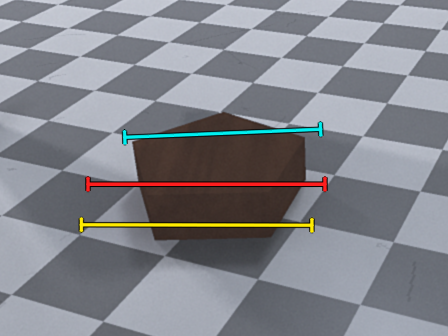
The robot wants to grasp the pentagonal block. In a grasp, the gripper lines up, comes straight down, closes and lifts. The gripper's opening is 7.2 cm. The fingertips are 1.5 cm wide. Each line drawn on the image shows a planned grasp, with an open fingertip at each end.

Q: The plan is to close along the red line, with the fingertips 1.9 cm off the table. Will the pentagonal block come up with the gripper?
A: No.
